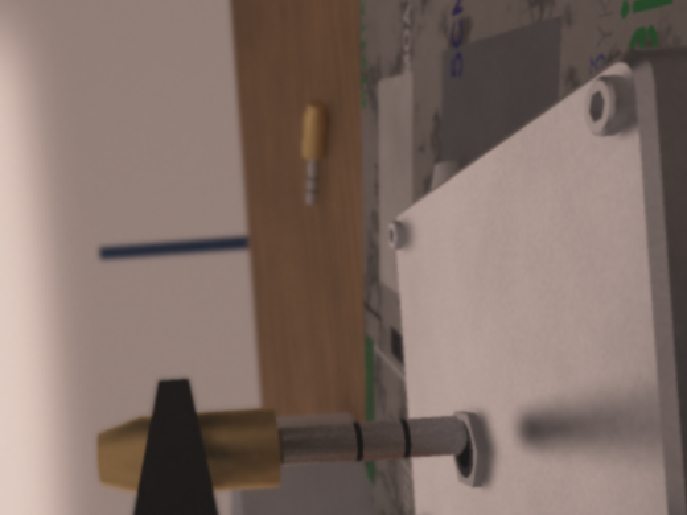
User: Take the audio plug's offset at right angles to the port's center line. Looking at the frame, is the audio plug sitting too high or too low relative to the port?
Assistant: Too high
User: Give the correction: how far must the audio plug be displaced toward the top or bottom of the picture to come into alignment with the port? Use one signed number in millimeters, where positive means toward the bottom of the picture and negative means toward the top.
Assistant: +2.3 mm
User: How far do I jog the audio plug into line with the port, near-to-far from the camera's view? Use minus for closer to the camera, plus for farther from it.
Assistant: +11.1 mm
